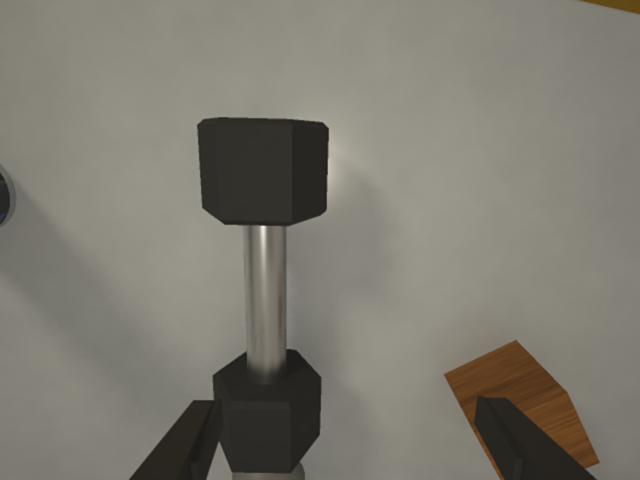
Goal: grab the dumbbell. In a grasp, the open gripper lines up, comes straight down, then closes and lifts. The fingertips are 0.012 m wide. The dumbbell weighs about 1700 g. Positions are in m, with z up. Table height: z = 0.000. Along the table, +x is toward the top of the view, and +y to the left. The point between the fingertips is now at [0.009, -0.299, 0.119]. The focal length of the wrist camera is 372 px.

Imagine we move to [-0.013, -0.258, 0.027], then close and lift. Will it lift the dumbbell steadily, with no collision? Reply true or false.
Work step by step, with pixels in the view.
Open fingertips: [194, 333] and [342, 332]
Their height above the table: 0.027 m
Way in: clear.
The fingers overlap it by 0.014 m from their tips.
Width at the pads: 0.023 m
Once gripped, the pads press on it head-on.
Weight: about 1700 g
Center of mass: [265, 298], 0.024 m horizontally from the middle of where it's gripped
That's more twist than the pads can resist.
Answer: false

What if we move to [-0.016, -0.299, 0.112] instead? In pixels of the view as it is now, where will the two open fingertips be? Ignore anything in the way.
[231, 452] and [460, 450]

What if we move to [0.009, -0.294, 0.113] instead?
[214, 400] and [455, 398]

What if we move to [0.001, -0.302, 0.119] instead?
[231, 428] and [480, 426]

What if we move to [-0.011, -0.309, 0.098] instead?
[262, 415] and [474, 413]

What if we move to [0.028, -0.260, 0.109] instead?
[120, 348] and [364, 346]

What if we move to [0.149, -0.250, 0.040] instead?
[137, 33] and [332, 32]

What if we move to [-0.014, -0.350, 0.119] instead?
[364, 463] and [604, 460]

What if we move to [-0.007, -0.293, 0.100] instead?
[222, 411] and [438, 409]
